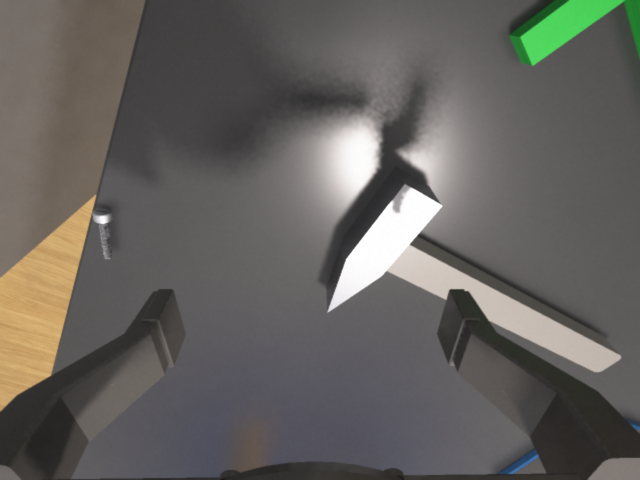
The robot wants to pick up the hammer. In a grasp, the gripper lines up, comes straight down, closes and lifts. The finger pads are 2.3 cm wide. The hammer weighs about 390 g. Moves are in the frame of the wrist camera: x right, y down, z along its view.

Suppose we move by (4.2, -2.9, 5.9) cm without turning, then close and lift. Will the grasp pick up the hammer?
Yes.

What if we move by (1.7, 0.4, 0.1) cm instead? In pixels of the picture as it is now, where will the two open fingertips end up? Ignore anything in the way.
(225, 321) and (483, 321)

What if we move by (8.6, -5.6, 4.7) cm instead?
(378, 188) and (573, 189)
